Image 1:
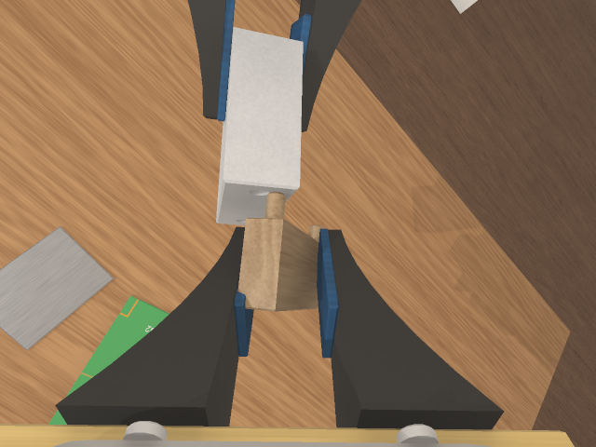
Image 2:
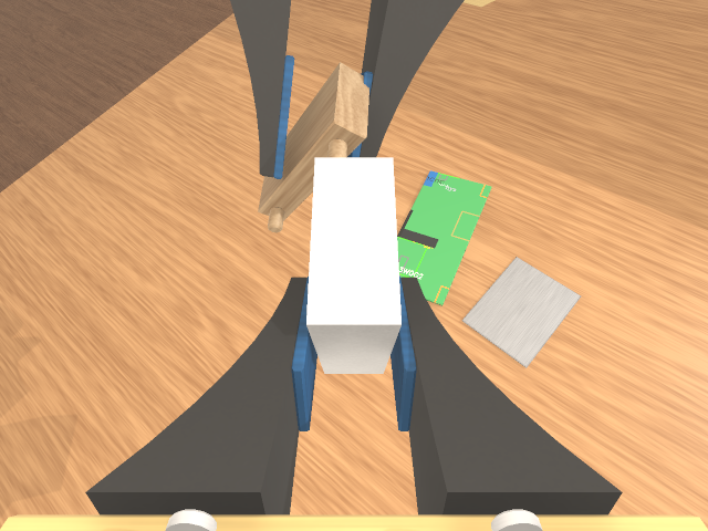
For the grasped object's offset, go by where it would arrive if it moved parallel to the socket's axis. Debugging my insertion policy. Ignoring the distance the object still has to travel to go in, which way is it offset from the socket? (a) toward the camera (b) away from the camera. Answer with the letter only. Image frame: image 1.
a

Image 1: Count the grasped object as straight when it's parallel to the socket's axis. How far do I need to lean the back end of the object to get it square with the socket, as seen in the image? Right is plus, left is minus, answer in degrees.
3.2°

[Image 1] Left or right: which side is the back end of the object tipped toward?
Left

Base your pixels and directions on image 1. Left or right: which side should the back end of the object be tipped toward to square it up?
Right

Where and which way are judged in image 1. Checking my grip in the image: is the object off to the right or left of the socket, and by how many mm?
Right, 14.9 mm
